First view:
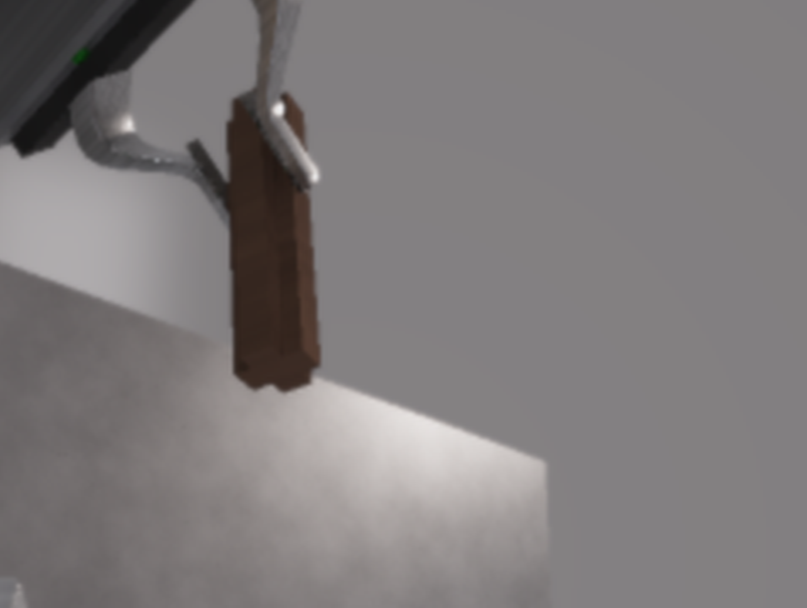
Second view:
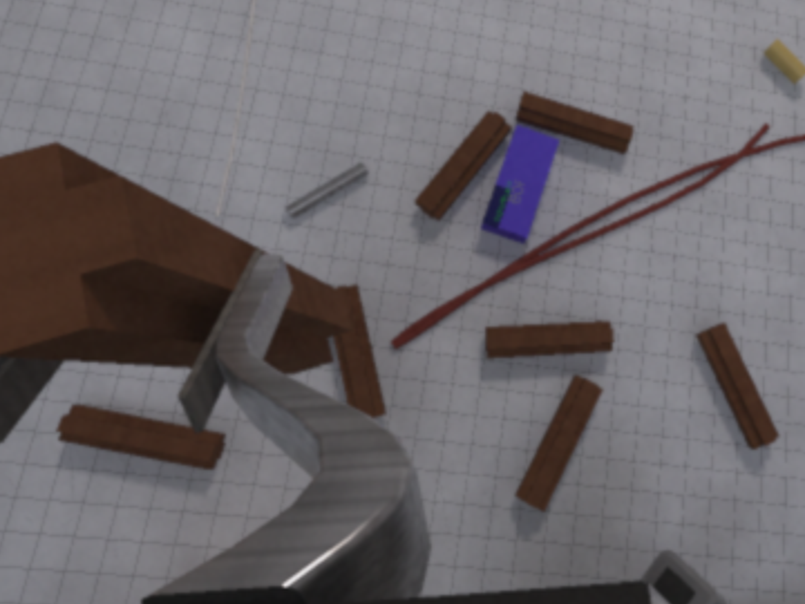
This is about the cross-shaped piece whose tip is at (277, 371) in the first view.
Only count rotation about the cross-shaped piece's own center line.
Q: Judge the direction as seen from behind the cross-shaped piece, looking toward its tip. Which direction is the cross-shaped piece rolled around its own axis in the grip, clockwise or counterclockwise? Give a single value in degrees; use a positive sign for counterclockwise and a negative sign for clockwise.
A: 15
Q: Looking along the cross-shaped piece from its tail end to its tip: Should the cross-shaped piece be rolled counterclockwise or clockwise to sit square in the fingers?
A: Clockwise
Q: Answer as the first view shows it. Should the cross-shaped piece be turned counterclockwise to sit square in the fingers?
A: Yes
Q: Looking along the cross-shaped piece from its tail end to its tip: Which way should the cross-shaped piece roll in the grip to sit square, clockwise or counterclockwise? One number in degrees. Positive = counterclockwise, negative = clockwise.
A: -15
